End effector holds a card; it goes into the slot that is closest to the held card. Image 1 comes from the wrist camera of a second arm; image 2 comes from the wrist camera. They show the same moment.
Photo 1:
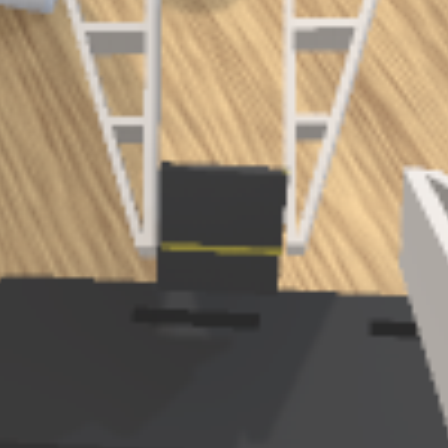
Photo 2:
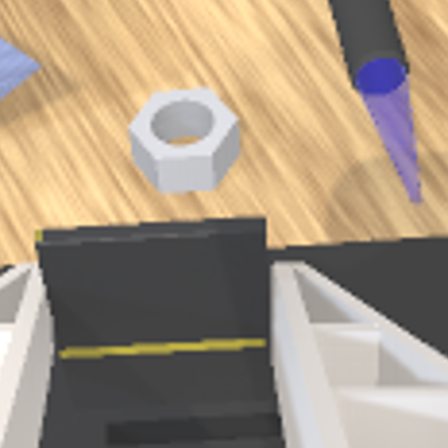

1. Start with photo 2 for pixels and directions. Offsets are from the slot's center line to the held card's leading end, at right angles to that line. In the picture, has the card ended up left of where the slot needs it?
Yes

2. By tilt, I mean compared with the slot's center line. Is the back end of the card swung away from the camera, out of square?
No

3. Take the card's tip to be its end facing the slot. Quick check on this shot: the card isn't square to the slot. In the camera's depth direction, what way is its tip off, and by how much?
Away from the camera, 8°

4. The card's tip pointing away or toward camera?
away

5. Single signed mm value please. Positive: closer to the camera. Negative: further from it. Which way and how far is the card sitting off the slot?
1.3

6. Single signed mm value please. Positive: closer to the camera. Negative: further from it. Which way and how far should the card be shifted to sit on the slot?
-1.3
